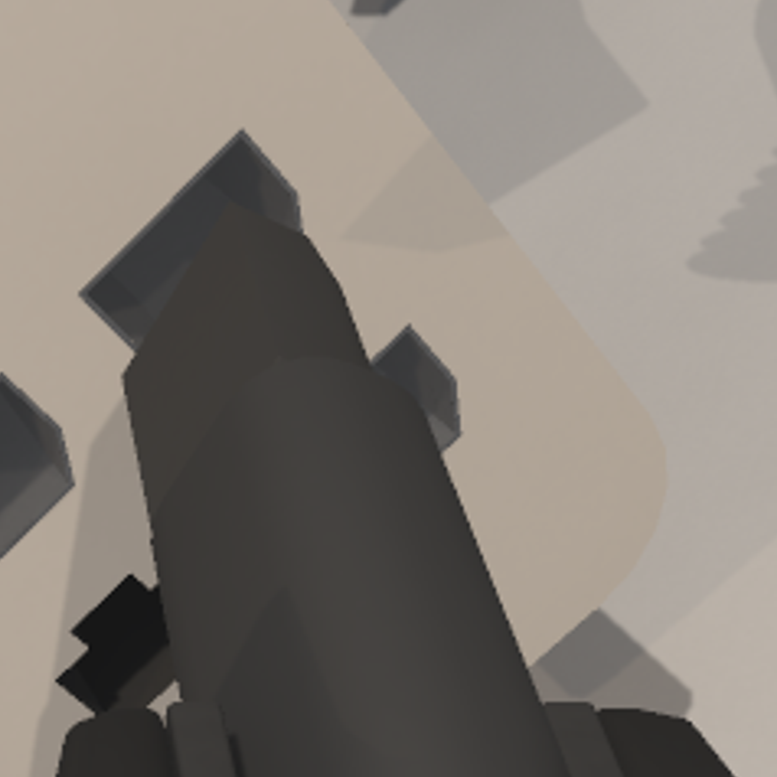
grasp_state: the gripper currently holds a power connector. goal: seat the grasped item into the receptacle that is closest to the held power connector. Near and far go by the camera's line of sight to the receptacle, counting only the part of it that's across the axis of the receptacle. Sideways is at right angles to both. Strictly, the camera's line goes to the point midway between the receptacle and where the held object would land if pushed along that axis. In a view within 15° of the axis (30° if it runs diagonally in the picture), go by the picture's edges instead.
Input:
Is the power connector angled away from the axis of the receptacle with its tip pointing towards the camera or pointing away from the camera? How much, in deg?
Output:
6° away

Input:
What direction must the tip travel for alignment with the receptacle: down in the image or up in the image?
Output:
Up

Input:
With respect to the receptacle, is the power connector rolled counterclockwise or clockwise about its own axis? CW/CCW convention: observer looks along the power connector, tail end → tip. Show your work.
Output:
Across its tip, its midline runs from (182, 399) to (294, 228)
Matched to the receptacle, that would run from (153, 379) to (324, 250)
So it's rolled about 22° counterclockwise
Answer: Counterclockwise

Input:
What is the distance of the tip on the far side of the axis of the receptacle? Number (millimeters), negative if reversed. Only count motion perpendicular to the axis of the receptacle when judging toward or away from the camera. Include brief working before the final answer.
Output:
Tip at (236, 316), receptacle at (205, 263)
Gap along the axis ≈ 8.2 mm
Pushed straight in, it lands at (183, 266)
Its miss has a component of 14.8 px towards the camera
Scale that way ≈ 13.9 px/mm
Offset = 14.8 / 13.9 = 1.1 mm
Answer: -1.1

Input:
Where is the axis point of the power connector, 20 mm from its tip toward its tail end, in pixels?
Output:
(293, 514)

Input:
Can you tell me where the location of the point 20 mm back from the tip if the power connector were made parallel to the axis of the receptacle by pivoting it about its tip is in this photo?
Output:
(395, 467)
